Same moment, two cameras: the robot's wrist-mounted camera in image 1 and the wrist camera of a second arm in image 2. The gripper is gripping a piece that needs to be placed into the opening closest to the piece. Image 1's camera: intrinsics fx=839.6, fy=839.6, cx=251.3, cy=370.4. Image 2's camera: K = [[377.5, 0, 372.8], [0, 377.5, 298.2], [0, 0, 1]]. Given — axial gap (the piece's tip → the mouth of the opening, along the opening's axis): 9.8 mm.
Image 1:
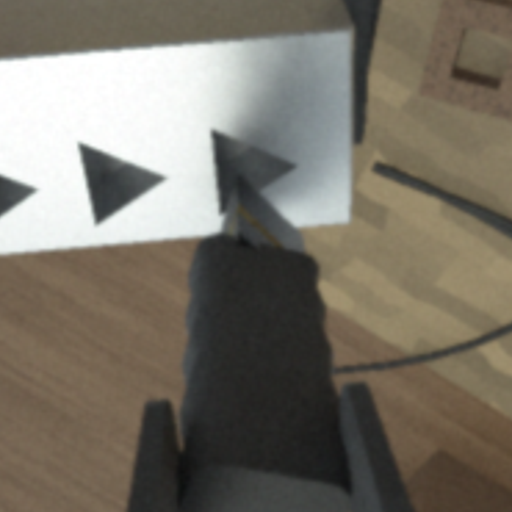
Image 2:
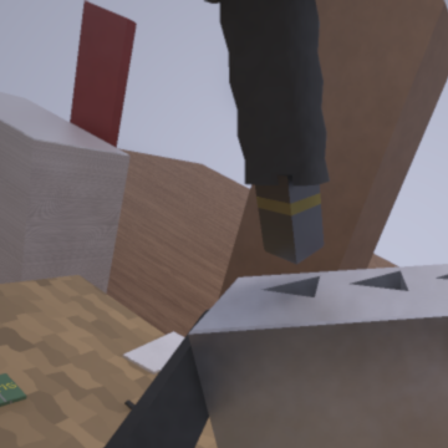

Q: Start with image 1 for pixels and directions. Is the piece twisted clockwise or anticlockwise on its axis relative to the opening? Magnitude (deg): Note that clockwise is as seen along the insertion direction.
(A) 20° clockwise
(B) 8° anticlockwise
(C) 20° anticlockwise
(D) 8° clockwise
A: A
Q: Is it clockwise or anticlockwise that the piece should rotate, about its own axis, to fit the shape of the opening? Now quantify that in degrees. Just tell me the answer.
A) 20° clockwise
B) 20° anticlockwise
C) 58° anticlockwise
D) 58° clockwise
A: B
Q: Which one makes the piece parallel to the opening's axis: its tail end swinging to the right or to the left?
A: Right
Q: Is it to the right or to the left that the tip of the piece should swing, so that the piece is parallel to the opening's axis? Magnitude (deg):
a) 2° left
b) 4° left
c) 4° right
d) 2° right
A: a
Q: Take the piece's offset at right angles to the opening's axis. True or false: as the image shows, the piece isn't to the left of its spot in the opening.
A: True
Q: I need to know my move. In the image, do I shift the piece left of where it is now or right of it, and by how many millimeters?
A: Left of it, 0.7 mm
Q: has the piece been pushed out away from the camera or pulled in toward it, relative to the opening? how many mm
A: pushed out away from the camera, 6.9 mm
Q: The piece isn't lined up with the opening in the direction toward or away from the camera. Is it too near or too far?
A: Too far
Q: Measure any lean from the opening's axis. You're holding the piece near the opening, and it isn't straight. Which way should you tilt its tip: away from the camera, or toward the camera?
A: toward
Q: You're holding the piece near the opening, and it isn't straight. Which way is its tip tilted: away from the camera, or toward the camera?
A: away
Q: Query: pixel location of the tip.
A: x=250, y=219
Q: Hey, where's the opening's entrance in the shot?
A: x=242, y=171
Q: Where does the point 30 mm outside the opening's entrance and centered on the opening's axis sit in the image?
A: x=250, y=241
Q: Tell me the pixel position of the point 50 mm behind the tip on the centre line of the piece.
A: x=257, y=354
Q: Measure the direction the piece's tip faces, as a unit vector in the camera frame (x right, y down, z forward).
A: [-0.02, -0.62, 0.78]
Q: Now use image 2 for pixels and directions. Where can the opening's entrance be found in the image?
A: x=298, y=287
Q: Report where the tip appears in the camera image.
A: x=295, y=254
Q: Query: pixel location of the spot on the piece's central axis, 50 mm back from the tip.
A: x=277, y=88
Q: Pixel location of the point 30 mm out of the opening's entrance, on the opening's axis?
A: x=286, y=195
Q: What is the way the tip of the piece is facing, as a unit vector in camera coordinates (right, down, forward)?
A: [0.02, 0.91, 0.40]
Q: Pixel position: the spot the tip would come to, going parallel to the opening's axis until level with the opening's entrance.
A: x=298, y=280
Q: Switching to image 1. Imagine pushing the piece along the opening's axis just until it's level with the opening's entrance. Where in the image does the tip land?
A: x=248, y=197
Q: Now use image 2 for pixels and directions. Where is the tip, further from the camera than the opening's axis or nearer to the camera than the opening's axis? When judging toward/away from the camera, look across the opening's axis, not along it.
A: Further
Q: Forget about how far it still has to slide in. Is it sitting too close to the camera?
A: No
